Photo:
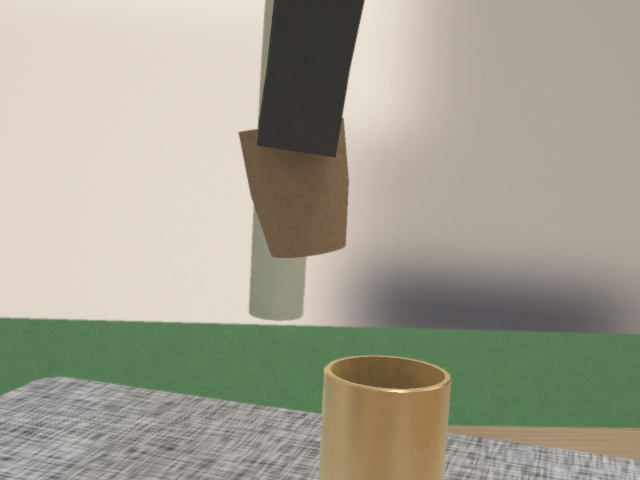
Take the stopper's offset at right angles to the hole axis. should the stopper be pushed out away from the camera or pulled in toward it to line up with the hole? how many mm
pulled in toward the camera, 36.6 mm

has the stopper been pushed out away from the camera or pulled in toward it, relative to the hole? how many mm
pushed out away from the camera, 36.6 mm

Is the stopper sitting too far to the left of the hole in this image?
Yes

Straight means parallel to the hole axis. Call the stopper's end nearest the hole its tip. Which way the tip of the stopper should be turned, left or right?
It should be turned to the left.

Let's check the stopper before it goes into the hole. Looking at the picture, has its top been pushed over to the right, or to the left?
Left
